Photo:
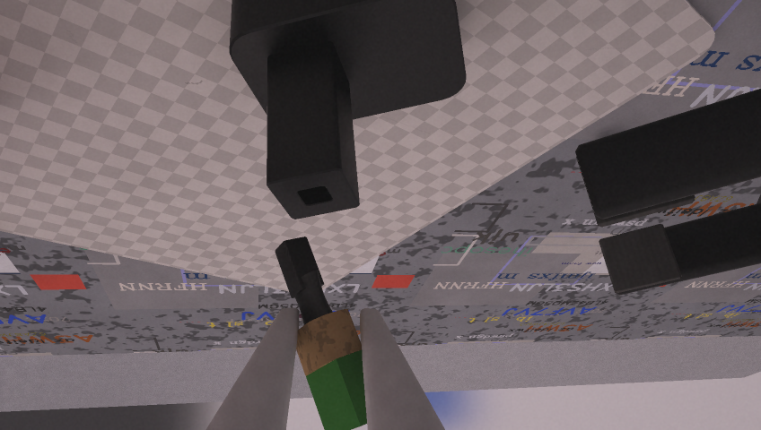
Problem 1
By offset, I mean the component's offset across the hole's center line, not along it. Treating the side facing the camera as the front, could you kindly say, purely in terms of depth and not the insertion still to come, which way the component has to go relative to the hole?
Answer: Toward the front
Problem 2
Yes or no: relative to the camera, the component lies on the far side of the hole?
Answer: Yes
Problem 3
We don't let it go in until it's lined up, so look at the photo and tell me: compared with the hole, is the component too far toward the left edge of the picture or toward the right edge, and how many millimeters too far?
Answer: Toward the left edge, 6.6 mm
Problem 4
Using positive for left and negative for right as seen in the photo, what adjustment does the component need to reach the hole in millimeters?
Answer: -6.6 mm
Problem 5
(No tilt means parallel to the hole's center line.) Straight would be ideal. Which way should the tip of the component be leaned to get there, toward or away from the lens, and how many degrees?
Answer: Away from the lens, 11°
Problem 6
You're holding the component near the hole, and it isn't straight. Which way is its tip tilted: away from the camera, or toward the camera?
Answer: toward
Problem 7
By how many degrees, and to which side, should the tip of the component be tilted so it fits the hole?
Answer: 18° to the right
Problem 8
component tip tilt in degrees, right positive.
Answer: -18
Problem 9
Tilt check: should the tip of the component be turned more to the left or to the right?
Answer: right
